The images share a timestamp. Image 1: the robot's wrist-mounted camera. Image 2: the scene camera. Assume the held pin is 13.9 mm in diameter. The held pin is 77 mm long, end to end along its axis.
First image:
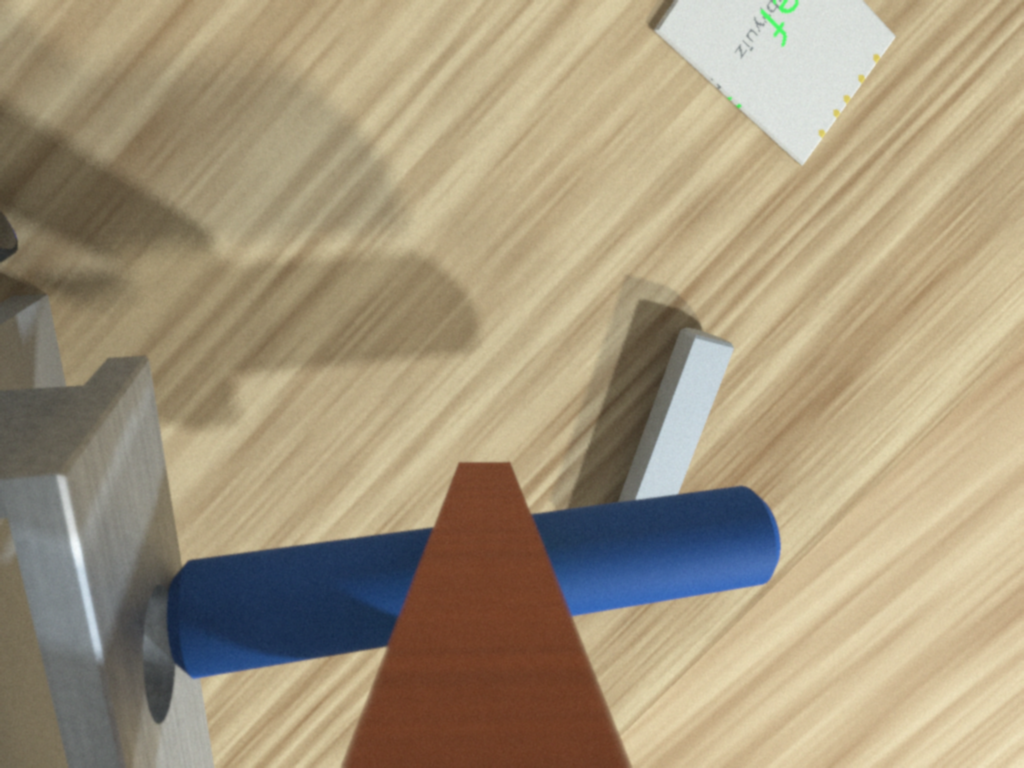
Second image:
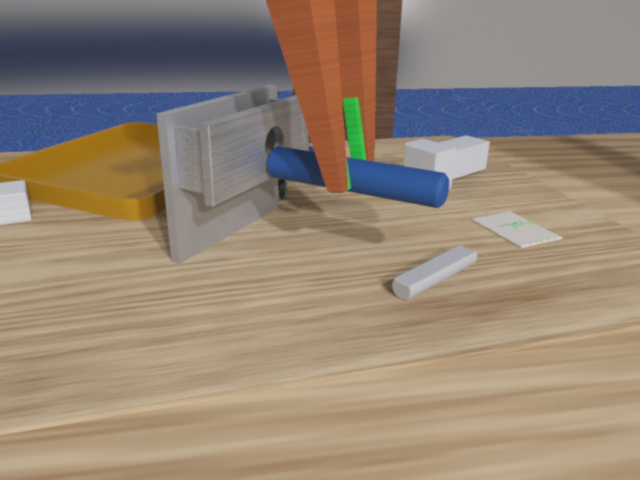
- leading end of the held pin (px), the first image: (178, 620)
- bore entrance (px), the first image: (160, 652)
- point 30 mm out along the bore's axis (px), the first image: (432, 614)
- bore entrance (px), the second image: (274, 143)
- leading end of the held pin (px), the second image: (273, 161)
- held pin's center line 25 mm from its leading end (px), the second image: (323, 170)
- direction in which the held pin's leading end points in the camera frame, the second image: [-0.88, -0.20, 0.42]
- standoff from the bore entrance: 0 mm
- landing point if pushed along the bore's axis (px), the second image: (272, 161)
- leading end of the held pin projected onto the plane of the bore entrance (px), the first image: (175, 620)
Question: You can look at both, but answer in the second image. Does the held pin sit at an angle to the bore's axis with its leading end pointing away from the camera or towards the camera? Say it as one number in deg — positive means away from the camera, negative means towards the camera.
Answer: -1
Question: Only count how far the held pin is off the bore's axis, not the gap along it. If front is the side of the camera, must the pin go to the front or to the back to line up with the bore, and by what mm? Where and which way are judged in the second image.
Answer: To the front, 1 mm.
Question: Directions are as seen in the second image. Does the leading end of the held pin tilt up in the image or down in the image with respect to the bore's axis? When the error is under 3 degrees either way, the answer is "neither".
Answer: neither
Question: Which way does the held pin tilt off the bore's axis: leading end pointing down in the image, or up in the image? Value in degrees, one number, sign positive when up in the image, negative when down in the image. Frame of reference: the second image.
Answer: -1
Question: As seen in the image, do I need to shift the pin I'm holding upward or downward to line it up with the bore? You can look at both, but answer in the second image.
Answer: upward
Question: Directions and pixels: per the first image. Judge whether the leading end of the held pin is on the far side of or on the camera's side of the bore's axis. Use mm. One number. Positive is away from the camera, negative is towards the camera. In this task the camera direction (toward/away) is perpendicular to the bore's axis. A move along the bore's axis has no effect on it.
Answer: 7
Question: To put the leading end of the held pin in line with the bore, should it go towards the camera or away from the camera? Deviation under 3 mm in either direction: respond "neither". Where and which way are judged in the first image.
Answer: towards
